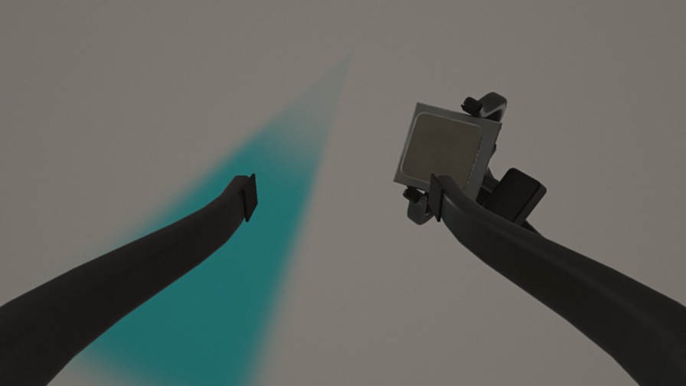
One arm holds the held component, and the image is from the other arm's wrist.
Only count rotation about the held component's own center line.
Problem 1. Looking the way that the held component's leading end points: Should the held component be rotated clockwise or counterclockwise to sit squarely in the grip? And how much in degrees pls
16° counterclockwise
